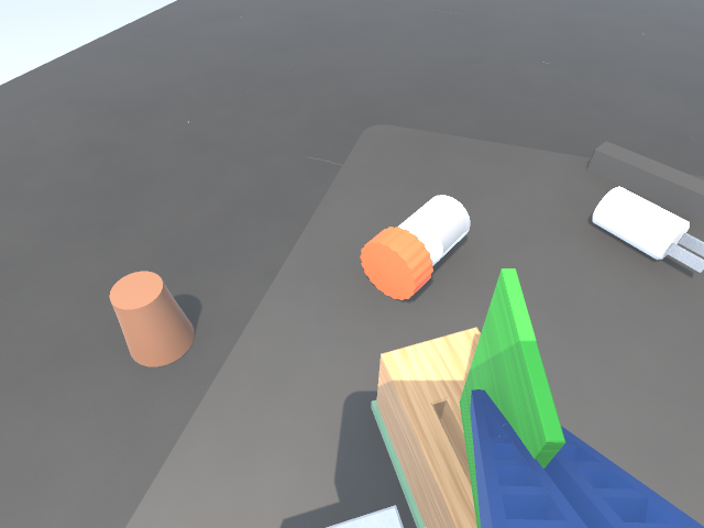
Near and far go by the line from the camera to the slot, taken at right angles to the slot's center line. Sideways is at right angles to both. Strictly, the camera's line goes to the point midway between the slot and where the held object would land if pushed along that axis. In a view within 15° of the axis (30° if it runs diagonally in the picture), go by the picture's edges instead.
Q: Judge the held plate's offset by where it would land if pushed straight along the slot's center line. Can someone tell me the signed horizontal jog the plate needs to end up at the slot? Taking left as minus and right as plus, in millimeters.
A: -1.4 mm
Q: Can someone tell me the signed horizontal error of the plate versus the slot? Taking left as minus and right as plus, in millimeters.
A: +1.4 mm
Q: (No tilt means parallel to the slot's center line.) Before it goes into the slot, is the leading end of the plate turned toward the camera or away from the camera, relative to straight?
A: away
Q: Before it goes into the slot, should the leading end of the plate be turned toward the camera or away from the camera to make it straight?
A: toward
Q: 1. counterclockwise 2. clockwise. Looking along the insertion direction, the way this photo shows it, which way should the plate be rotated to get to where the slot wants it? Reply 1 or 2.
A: 1
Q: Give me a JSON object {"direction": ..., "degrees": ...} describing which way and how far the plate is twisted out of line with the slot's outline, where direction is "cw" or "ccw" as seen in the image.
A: {"direction": "cw", "degrees": 19}
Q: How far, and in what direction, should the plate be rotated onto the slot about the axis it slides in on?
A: 19 degrees counterclockwise
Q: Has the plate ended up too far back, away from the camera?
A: No
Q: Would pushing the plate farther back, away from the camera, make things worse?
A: No
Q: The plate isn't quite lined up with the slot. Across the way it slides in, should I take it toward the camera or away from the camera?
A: away
